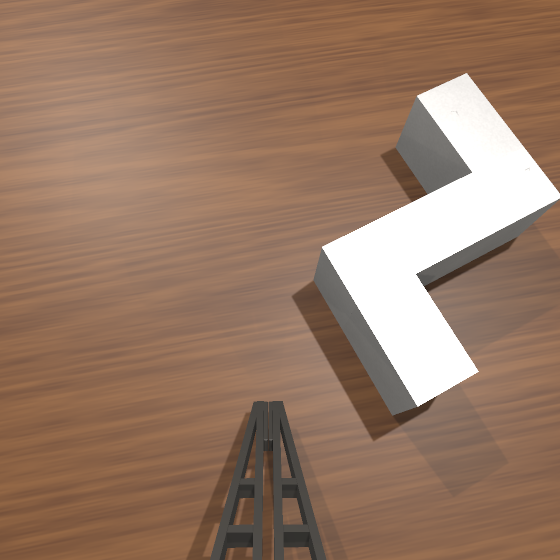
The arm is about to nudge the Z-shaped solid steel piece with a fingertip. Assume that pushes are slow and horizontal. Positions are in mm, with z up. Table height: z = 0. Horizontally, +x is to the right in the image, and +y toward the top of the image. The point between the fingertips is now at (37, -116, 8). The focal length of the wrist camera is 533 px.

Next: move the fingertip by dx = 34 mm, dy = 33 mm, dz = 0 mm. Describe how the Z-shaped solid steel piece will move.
It slides along with almost no turn.
